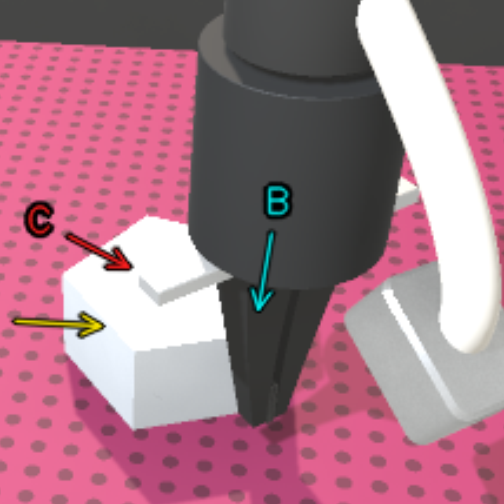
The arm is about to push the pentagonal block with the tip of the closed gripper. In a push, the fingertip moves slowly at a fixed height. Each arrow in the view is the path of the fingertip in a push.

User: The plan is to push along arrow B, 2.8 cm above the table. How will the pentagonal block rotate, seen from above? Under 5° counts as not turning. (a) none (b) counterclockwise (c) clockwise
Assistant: c

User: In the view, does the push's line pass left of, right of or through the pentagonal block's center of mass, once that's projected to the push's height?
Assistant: Right of it

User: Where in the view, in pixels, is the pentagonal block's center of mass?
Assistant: (175, 320)

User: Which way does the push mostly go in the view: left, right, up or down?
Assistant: down
